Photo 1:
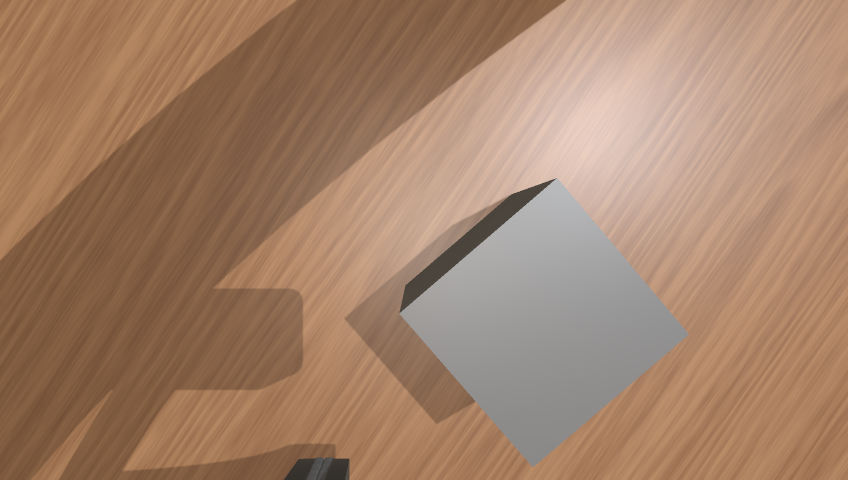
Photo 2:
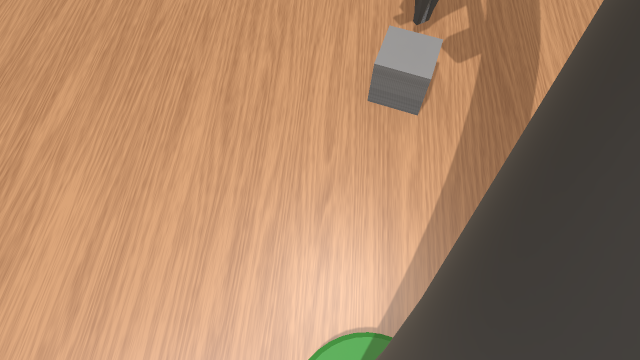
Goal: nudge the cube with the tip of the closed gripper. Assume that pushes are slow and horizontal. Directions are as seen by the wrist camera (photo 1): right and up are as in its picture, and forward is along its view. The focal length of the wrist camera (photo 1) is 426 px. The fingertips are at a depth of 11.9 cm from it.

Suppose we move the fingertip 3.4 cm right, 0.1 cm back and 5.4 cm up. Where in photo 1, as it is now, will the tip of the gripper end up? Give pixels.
(448, 274)

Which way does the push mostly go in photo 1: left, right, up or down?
up

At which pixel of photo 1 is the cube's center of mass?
(520, 305)

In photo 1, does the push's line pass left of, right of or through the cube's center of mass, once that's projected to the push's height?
Left of it

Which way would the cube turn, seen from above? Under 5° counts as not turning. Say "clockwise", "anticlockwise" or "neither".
clockwise
